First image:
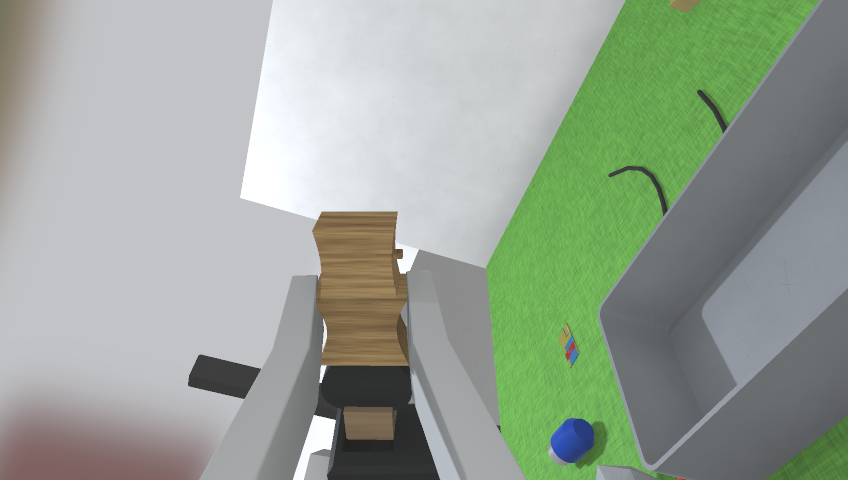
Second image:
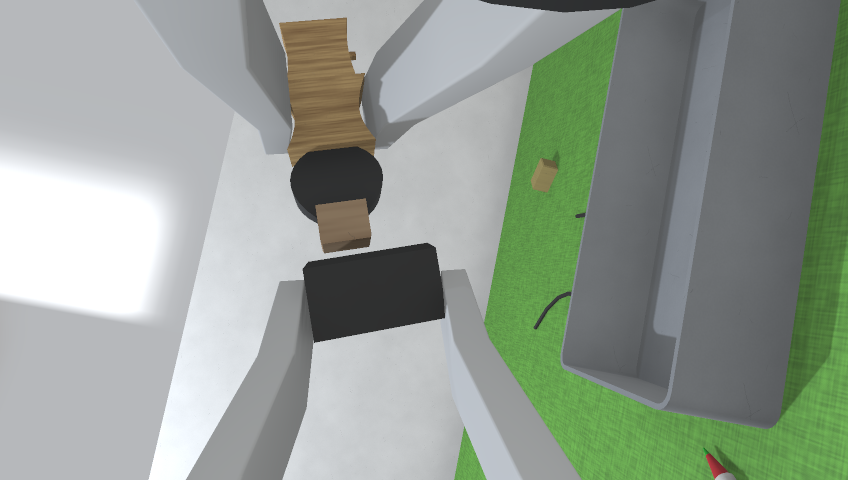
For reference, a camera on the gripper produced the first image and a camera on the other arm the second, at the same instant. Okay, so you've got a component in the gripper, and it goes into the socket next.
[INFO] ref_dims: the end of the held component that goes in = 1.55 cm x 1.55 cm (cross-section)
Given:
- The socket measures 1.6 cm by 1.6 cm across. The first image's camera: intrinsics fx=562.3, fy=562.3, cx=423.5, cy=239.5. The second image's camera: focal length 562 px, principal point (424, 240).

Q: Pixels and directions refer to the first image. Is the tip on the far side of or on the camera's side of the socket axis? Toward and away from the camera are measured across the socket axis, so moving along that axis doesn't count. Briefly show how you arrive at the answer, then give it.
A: The first image: tip at (372, 423), socket at (369, 429)
The second image: tip at (346, 245), socket at (343, 258)
Let g be the gap along the axis, d the offset away from the first image's camera, and s the offset to the right in the first image
s ≈ 1.6 mm
In the first image it looks 1.9 mm out along the axis: 0.61 g + 0.79 d = 1.9
In the second image it looks 3.9 mm out along the axis: 1.0 g - 0.05 d - 0.01 s = 3.9
Solving: g = 3.9 mm, d = -0.6 mm
Answer: Camera's side

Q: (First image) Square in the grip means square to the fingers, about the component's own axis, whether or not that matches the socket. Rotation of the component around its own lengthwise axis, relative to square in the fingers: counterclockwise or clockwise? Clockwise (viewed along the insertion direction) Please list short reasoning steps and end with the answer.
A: Across its tip, its midline runs from (351, 422) to (394, 423)
Square in the fingers, that would run from (351, 424) to (394, 421)
So it's rolled about 7° clockwise
Answer: Clockwise

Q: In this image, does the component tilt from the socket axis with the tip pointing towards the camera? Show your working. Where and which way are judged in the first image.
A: If it were straight, the component would be seen about 38° from end-on
It's seen about 46° from end-on
Its tail end leans 46 - 38 = 8° away from the camera, so its tip points towards the camera
Answer: Yes

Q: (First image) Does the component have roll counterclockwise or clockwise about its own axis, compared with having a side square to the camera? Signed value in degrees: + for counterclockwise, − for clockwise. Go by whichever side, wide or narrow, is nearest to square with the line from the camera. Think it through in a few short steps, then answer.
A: Across its tip, its midline runs from (351, 422) to (394, 423)
Square to the camera, that would run from (351, 425) to (394, 420)
So it's rolled about 10° clockwise
Answer: -10
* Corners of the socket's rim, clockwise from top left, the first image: (348, 411), (393, 410), (391, 449), (343, 450)
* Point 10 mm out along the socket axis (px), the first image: (366, 410)
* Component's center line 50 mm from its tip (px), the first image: (362, 298)
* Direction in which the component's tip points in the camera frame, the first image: [0.02, 0.89, 0.45]
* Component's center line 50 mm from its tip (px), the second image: (324, 100)
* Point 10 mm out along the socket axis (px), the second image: (338, 227)
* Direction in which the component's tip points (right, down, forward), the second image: [0.17, 0.97, -0.19]
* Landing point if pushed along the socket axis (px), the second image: (348, 257)
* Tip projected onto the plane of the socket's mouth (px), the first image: (373, 430)

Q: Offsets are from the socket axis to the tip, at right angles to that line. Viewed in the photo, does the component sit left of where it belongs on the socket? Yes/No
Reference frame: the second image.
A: No

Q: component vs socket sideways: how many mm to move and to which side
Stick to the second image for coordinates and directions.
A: 1.7 mm, left
